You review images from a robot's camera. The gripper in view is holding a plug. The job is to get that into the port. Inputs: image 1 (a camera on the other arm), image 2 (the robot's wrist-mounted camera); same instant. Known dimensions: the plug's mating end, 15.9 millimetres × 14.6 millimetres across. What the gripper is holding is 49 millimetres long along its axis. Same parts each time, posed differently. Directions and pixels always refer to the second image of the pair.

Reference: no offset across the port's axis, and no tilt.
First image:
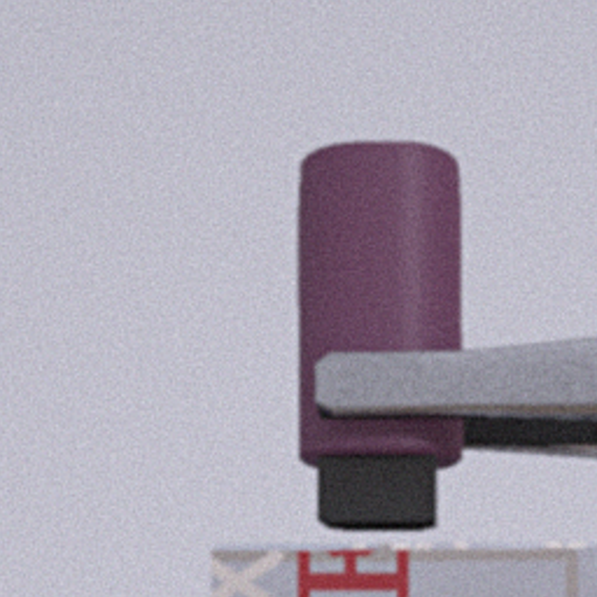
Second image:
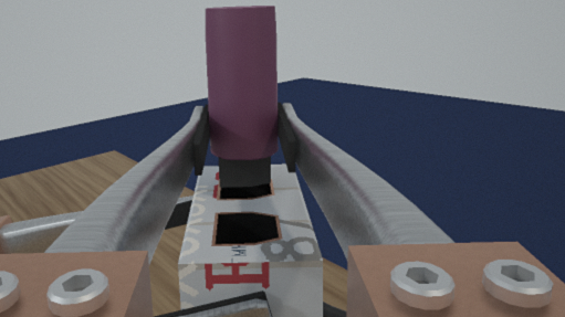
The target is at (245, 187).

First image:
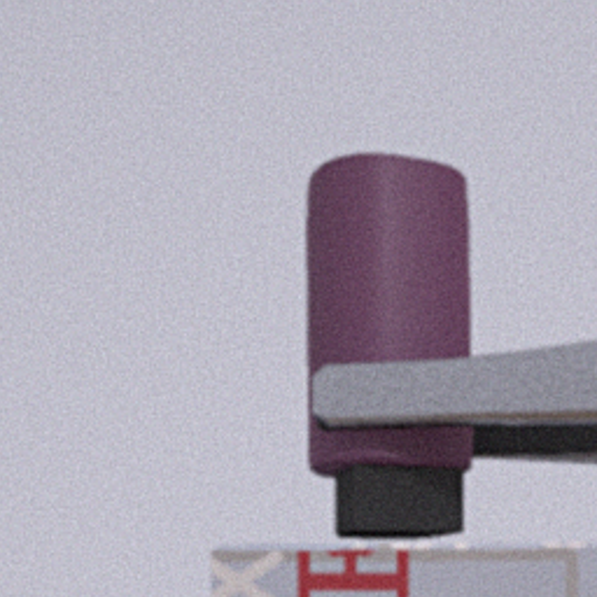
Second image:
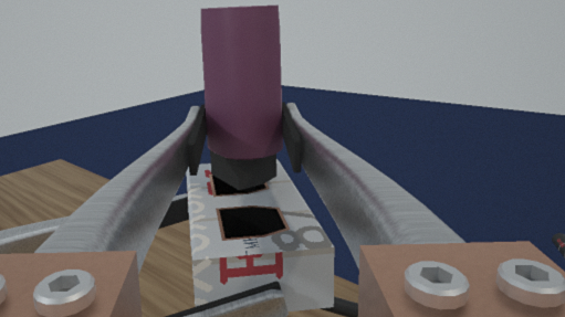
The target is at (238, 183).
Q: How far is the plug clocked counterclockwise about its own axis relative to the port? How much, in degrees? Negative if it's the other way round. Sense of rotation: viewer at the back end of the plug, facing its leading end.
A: 24
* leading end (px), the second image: (245, 176)
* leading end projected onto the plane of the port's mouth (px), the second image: (246, 184)
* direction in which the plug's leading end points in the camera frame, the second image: [0.05, 0.98, 0.22]

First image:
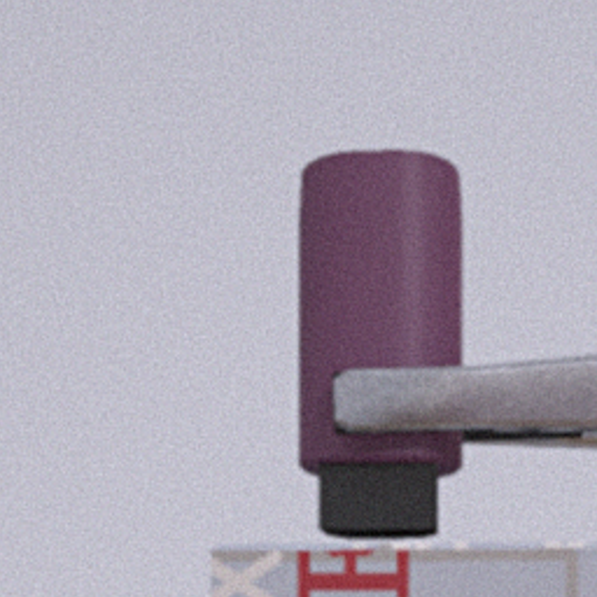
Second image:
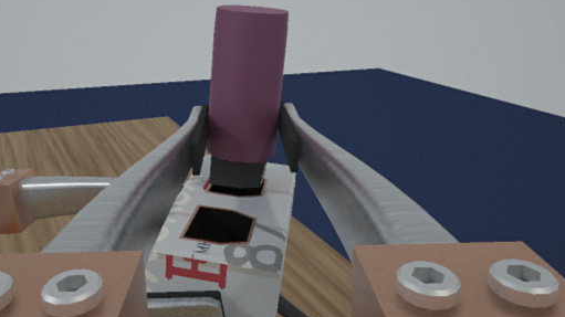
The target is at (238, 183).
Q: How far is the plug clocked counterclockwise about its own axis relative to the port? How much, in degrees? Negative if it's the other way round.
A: 0
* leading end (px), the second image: (238, 176)
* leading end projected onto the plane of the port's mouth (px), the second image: (238, 183)
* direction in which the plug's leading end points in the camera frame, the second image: [-0.07, 0.96, 0.28]

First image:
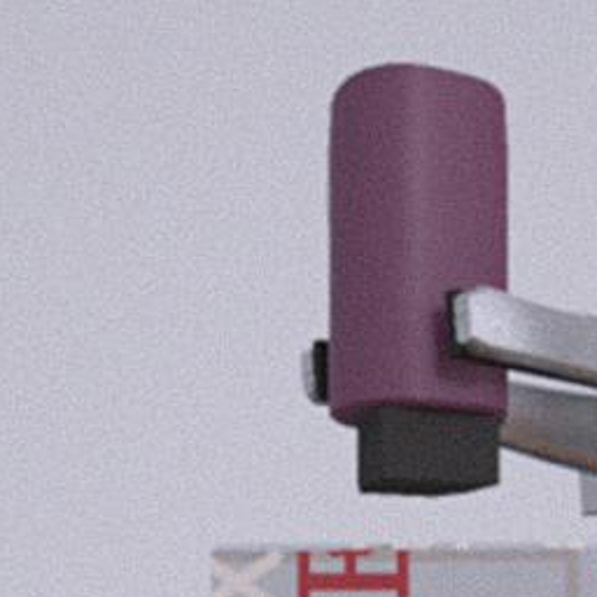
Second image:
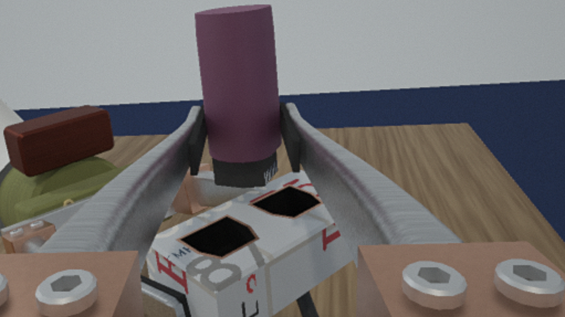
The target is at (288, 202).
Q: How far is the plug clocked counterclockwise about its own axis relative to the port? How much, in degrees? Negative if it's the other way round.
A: 25
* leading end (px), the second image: (248, 176)
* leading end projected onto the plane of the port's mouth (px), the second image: (250, 198)
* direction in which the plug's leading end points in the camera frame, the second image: [0.09, 0.96, 0.27]
